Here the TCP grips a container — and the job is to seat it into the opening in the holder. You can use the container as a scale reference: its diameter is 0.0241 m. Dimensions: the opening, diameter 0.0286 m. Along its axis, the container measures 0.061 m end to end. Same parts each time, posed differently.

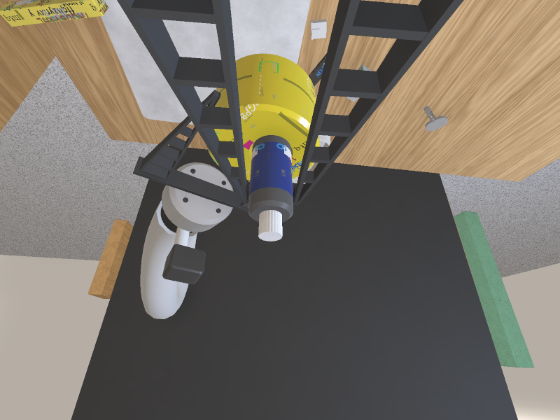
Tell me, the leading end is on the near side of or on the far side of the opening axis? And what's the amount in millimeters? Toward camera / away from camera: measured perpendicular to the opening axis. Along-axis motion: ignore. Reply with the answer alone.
8 mm to the near side
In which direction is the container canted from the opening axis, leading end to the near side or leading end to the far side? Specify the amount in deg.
2° to the far side
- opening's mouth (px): (271, 153)

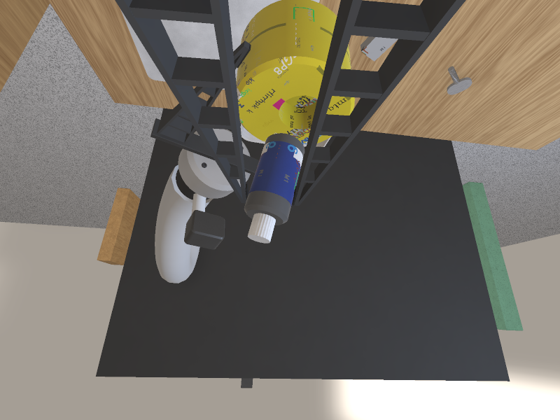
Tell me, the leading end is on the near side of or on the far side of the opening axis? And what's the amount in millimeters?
3 mm to the far side
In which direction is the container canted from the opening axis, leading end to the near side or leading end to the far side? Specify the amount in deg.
1° to the far side
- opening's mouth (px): (301, 113)
